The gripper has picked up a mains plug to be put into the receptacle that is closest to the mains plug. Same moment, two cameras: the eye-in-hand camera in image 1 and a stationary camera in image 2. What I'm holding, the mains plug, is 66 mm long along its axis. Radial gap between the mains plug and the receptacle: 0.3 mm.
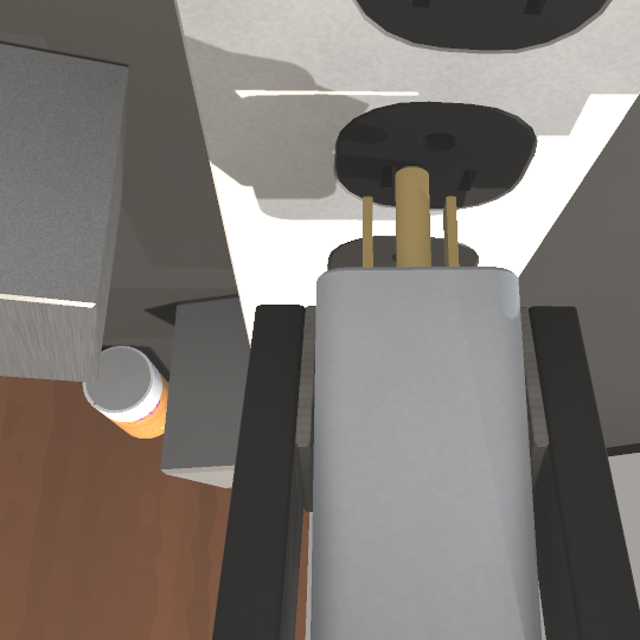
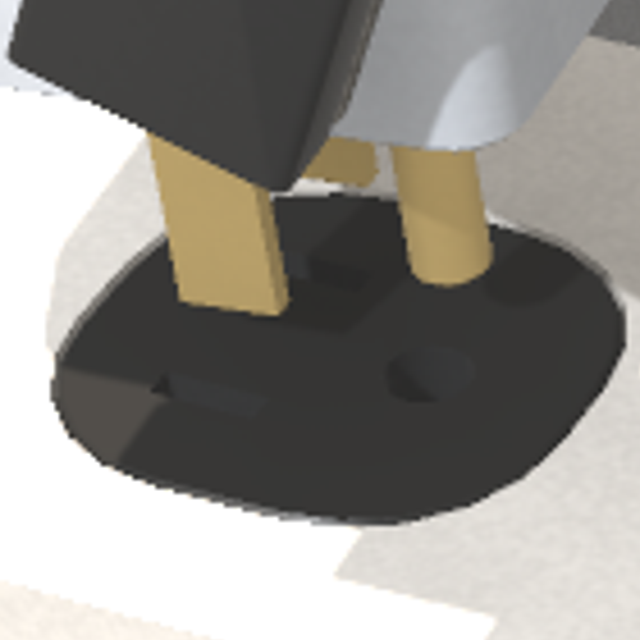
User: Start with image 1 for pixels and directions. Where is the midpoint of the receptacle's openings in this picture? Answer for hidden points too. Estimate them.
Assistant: (432, 162)
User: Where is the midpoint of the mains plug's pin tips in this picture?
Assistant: (410, 189)
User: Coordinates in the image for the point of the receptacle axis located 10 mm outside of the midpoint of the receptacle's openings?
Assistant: (433, 222)
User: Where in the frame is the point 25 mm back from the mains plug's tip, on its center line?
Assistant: (413, 352)
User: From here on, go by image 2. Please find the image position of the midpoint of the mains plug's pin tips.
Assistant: (360, 252)
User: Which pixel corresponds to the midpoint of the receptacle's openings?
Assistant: (339, 351)
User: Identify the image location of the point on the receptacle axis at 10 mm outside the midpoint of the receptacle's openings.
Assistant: (322, 214)
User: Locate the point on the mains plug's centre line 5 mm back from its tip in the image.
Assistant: (348, 184)
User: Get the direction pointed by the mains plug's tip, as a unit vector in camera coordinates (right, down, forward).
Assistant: [0.11, 0.82, 0.55]
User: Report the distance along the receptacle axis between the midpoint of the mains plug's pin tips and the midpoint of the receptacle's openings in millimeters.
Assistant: 4.7 mm
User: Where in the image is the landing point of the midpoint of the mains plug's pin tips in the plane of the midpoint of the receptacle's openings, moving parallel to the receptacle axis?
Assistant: (368, 317)
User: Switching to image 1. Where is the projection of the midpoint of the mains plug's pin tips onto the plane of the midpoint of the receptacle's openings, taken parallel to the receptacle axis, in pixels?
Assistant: (409, 161)
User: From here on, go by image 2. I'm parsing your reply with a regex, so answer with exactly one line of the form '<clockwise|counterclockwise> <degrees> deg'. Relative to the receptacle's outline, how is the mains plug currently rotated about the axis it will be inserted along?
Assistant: counterclockwise 4 deg
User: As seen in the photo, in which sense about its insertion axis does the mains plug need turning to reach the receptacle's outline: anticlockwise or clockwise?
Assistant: clockwise
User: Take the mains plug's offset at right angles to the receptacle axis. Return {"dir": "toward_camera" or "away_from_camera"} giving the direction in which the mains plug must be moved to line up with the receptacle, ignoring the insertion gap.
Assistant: {"dir": "toward_camera"}
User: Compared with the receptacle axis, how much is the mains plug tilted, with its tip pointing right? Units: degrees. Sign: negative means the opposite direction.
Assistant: +3
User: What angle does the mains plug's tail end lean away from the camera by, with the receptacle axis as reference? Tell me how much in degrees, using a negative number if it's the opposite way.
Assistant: +1
